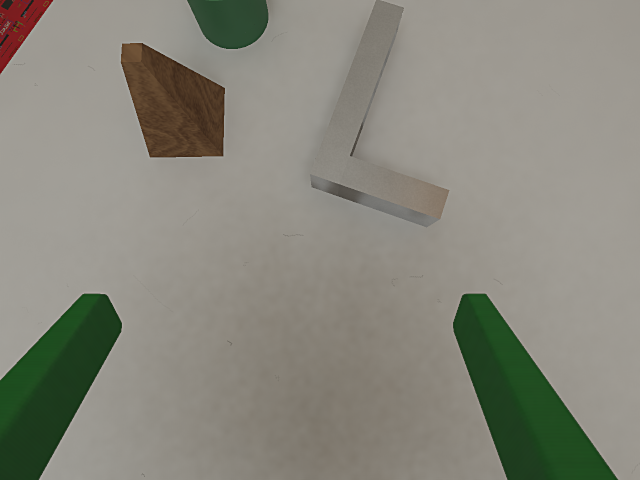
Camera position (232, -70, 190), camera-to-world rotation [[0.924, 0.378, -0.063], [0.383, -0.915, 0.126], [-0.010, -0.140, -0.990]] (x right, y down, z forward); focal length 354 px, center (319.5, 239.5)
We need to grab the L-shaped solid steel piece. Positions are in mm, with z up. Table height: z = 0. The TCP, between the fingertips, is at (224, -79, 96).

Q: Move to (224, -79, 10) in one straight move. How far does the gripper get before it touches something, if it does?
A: All the way

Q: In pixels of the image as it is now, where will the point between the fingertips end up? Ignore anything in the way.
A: (303, 300)

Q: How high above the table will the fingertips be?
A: 10 mm
